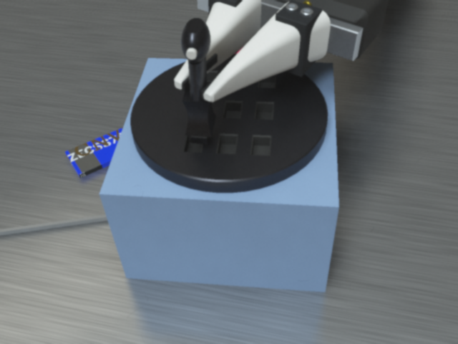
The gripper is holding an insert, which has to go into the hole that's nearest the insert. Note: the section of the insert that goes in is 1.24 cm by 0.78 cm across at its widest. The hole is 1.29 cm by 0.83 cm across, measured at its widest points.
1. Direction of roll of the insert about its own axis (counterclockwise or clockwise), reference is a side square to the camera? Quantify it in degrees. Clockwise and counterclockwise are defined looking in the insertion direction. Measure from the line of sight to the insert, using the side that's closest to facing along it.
12 degrees clockwise
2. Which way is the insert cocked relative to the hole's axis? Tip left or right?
Left
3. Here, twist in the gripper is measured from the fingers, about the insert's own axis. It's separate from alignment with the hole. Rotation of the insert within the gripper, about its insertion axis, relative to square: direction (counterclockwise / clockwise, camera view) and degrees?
counterclockwise, 26°
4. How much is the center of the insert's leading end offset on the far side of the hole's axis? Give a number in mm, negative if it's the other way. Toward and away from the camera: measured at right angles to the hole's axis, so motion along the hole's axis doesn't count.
1
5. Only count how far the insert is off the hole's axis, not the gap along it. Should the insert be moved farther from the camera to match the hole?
No
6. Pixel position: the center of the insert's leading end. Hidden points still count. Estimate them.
(201, 135)
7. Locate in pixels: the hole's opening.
(194, 142)
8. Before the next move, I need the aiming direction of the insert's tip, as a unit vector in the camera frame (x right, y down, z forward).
[0.01, 0.68, 0.73]
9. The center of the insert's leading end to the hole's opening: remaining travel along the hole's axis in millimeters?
3 mm
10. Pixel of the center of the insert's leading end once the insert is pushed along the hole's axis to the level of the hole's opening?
(201, 139)
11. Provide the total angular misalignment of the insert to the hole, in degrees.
2
